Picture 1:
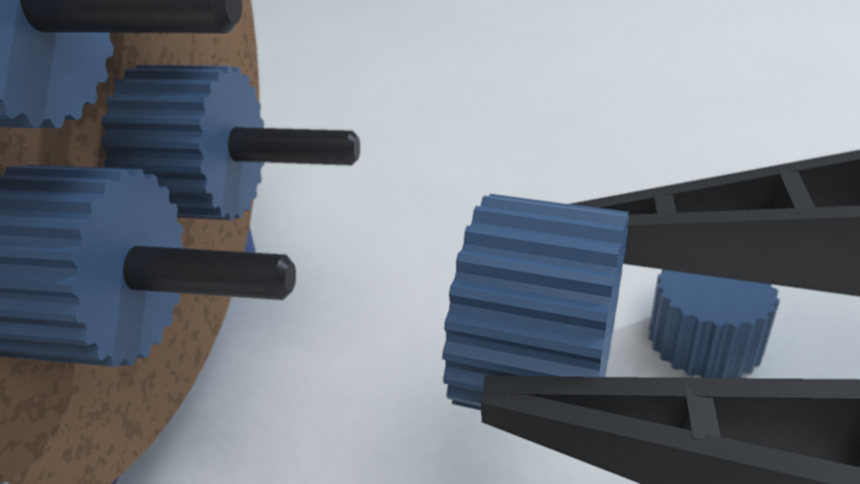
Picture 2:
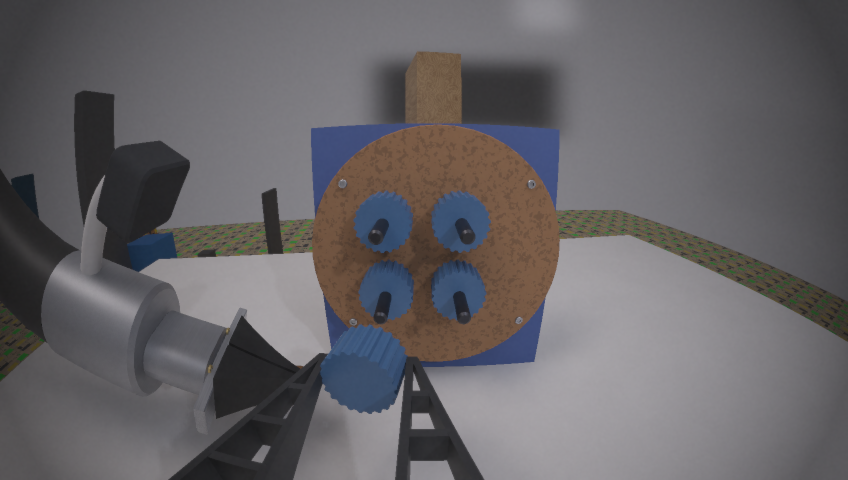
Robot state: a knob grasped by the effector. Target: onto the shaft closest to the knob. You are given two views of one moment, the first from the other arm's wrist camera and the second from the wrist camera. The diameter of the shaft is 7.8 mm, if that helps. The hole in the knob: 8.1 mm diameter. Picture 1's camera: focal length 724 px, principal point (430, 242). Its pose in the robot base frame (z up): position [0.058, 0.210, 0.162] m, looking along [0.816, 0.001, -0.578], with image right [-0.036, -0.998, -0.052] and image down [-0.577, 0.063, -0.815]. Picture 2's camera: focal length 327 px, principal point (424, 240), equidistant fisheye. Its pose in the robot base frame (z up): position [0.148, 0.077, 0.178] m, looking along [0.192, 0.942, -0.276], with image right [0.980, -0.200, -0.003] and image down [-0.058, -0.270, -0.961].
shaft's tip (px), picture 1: (290, 277)
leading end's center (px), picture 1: (475, 298)
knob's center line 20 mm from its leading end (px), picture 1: (599, 320)
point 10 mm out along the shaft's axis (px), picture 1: (347, 281)
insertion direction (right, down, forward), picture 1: [-0.99, -0.05, 0.16]
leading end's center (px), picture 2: (372, 355)
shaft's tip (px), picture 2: (380, 319)
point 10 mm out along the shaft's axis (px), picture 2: (377, 329)
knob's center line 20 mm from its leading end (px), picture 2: (358, 382)
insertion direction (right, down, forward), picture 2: [0.00, -0.28, 0.96]
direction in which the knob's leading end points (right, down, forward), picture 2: [0.16, -0.28, 0.95]
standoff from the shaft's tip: 31.3 mm
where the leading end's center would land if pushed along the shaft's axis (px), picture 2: (379, 322)
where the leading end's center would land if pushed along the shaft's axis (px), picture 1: (292, 286)

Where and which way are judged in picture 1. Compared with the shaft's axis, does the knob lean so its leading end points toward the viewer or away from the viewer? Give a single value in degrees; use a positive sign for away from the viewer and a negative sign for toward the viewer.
7

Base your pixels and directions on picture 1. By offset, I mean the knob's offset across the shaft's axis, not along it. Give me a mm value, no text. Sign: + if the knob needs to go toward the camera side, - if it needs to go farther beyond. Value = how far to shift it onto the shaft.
1.0

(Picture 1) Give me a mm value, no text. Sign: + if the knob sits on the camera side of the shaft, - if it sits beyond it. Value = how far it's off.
-1.0

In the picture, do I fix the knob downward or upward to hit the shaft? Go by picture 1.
Fix it upward in the picture.

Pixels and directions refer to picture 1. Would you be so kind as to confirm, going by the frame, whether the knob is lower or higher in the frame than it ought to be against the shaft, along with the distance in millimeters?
Lower, 1.5 mm

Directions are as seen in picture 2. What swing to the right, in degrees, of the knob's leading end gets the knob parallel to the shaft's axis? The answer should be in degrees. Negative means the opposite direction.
-9
